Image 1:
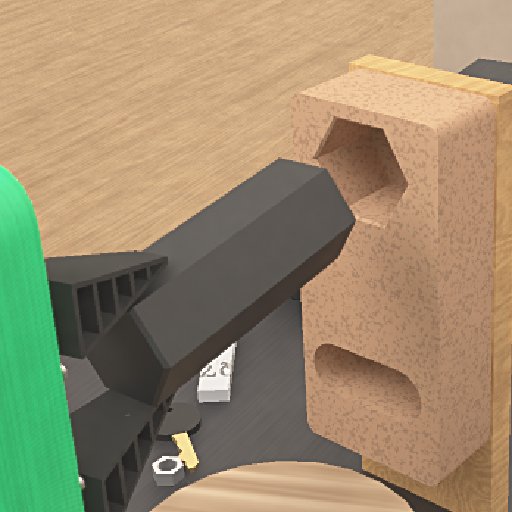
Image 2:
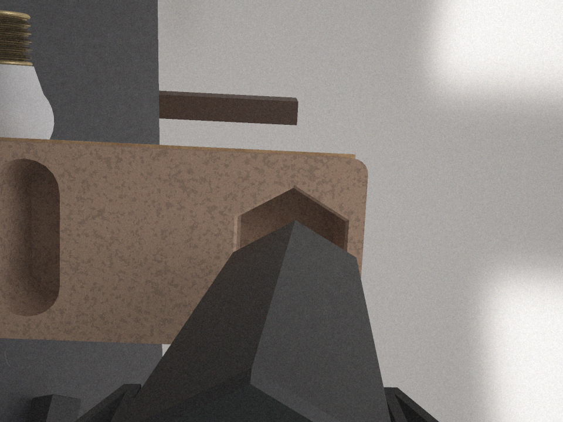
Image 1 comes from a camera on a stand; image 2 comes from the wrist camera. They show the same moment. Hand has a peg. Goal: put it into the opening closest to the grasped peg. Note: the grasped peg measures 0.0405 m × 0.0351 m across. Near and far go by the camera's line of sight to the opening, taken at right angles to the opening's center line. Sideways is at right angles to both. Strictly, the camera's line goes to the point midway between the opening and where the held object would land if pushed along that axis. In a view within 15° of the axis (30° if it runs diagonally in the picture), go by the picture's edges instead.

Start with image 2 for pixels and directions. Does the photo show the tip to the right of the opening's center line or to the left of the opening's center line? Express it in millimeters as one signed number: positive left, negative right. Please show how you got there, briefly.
Tip at x=293, y=287, opening at x=290, y=250
Gap along the axis ≈ 32.8 mm
Pushed straight in, it lands at x=288, y=263
Its miss has a component of 1.3 px left
Scale that way ≈ 2.87 px/mm
Offset = 1.3 / 2.87 = 0.5 mm
Final answer: +0.5

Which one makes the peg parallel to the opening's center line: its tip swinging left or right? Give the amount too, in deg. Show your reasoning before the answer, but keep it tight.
Tip at x=293, y=287
50 mm back along its center line: x=278, y=365
If it were straight, that would be at x=305, y=352
The difference has a component of 26.7 px left
At about 5.01 px/mm, that's 26.7 / 5.01 = 5.3 mm
Its back end leans asin(5.3 / 50) = 6° that way, so its tip points right
Final answer: left, 6°

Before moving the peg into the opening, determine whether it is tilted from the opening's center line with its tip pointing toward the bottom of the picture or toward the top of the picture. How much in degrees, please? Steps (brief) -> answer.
Tip at x=293, y=287
50 mm back along its center line: x=278, y=365
If it were straight, that would be at x=305, y=352
The difference has a component of 13.7 px toward the bottom of the picture
At about 4.8 px/mm, that's 13.7 / 4.8 = 2.9 mm
Its back end leans asin(2.9 / 50) = 3° that way, so its tip points toward the top of the picture
Final answer: up, 3°

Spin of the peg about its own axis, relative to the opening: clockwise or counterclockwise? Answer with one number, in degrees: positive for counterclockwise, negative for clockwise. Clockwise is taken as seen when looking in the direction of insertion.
+1

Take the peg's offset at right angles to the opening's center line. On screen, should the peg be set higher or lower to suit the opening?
higher

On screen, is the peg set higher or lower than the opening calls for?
lower
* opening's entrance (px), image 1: x=359, y=172
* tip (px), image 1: x=311, y=206
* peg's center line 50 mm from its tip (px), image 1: x=216, y=277
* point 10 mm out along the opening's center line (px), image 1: x=342, y=181
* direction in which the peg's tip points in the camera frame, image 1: [0.55, -0.42, 0.72]
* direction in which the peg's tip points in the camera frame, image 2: [0.08, -0.18, 0.98]
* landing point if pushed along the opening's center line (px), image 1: x=369, y=175
